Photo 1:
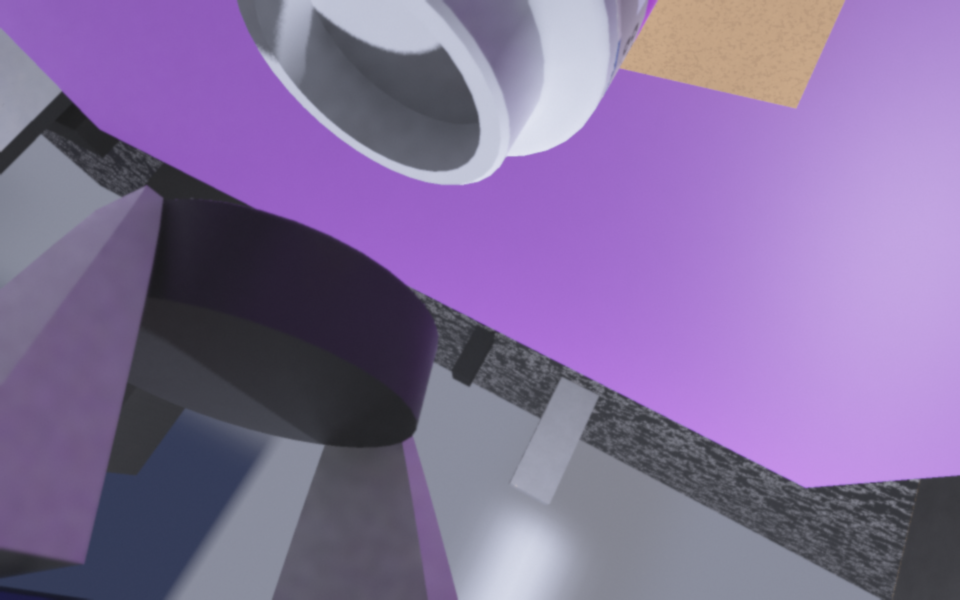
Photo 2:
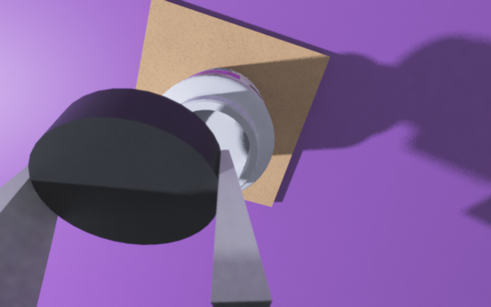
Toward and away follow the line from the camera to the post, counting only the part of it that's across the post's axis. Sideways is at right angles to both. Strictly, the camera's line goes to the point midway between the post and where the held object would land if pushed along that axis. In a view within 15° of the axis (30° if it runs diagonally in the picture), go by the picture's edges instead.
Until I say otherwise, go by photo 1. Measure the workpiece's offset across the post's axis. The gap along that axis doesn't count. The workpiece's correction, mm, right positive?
-9.8 mm
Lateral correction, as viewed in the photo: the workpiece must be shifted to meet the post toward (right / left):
Left
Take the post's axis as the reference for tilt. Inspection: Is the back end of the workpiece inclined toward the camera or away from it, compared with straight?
The back end is inclined 17° toward the camera.
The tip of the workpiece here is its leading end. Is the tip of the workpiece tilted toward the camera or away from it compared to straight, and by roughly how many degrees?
Away from the camera, 17°
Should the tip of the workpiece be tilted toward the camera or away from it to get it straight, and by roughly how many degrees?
Toward the camera, 17°
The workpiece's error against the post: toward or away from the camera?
Away
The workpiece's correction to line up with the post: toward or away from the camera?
Toward
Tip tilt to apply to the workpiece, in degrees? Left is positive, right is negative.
-10°
